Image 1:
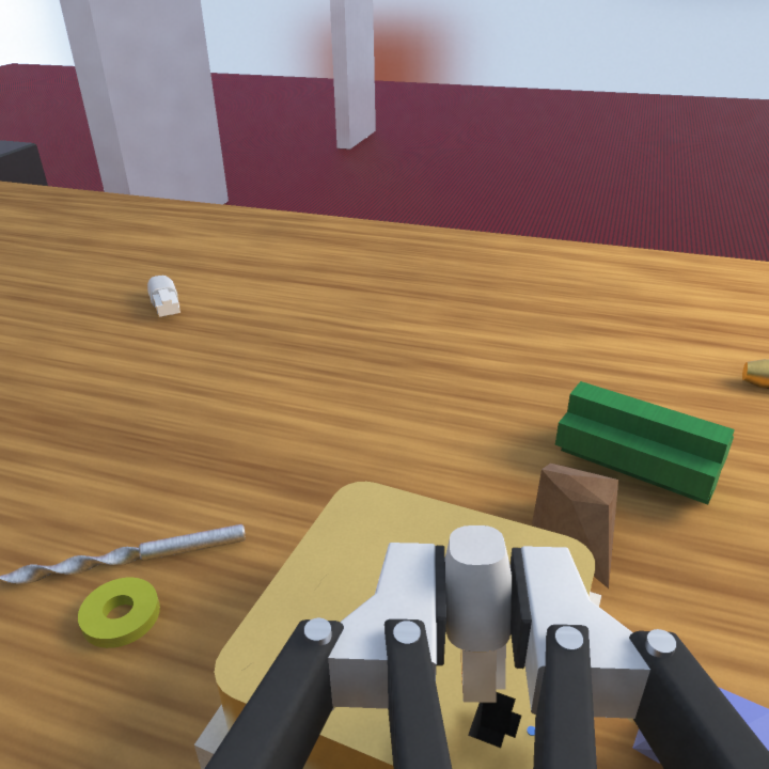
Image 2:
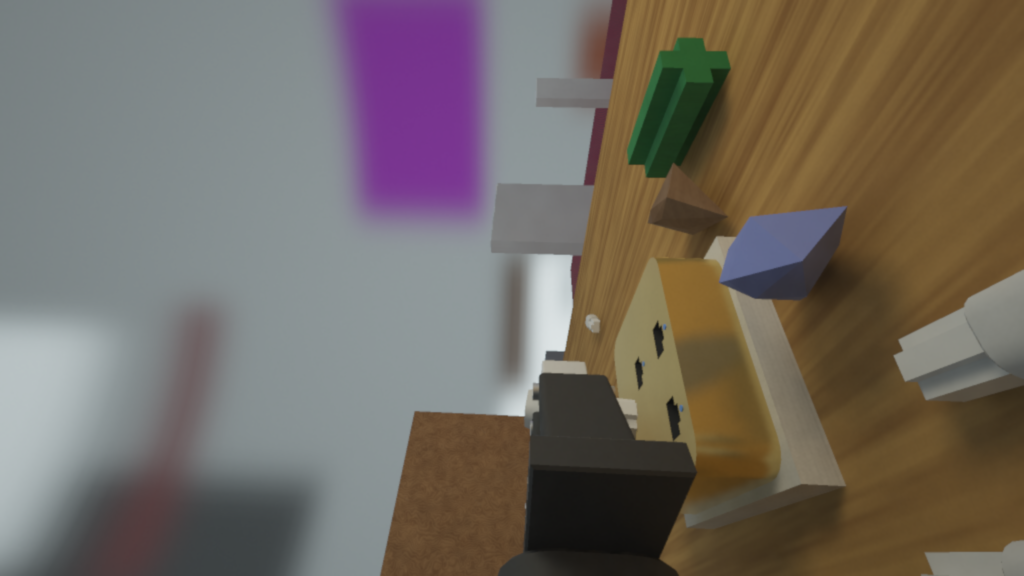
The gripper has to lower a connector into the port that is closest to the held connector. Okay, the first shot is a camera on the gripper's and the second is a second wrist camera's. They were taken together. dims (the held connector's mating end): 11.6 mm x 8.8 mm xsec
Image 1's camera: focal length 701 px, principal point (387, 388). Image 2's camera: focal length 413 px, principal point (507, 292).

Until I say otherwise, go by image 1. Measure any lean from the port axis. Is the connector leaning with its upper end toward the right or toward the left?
Its upper end is leaning toward the left.
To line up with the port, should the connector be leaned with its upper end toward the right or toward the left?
Its upper end should be leaned toward the right.
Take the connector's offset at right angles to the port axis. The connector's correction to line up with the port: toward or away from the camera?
Toward
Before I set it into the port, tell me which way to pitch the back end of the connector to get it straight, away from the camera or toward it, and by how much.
Toward the camera by 8°
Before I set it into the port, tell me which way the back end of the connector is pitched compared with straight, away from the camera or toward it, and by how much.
Away from the camera by 8°
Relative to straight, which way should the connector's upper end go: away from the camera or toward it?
Its upper end should go toward the camera.
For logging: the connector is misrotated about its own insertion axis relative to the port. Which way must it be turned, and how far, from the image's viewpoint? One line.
clockwise 20 degrees
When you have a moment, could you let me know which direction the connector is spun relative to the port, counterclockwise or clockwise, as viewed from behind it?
Counterclockwise
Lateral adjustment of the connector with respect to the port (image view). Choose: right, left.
Right
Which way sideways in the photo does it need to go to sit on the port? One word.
right
